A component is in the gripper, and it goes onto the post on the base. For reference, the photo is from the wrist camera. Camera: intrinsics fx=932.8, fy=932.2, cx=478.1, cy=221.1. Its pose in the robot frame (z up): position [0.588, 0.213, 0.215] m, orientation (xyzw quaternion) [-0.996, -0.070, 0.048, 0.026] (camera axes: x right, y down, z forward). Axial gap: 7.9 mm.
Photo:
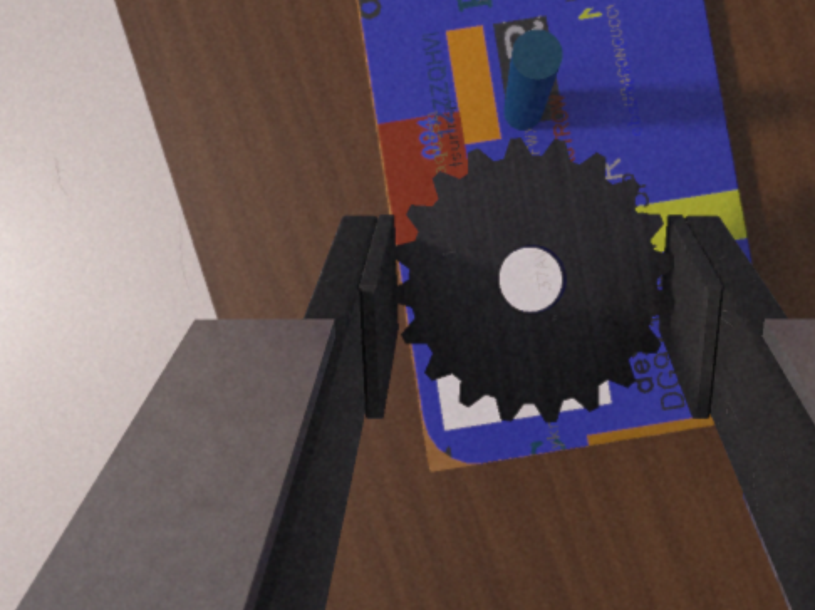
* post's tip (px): [537, 54]
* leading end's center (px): [529, 279]
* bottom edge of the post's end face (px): [537, 79]
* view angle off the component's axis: 3°
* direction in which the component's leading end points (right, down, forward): [0.00, 0.07, 1.00]
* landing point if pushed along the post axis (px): [527, 280]
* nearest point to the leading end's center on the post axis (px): [540, 41]
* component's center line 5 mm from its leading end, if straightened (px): [531, 279]
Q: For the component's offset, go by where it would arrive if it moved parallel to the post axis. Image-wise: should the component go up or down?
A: Up
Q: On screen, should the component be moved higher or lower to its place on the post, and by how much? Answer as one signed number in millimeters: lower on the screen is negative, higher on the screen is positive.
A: +37.7 mm
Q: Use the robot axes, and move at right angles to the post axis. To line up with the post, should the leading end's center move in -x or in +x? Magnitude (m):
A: -x, 0.0037 m
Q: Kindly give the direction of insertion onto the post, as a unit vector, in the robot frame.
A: [-0.09, -0.03, -1.00]
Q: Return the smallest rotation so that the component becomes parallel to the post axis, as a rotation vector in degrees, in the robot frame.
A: [0, 0, 0]
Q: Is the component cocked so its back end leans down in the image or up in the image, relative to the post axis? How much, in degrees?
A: 0°
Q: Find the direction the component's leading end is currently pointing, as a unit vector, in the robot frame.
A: [-0.09, -0.03, -1.00]
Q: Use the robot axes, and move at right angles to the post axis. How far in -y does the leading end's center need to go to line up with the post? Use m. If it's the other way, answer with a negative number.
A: -0.0376
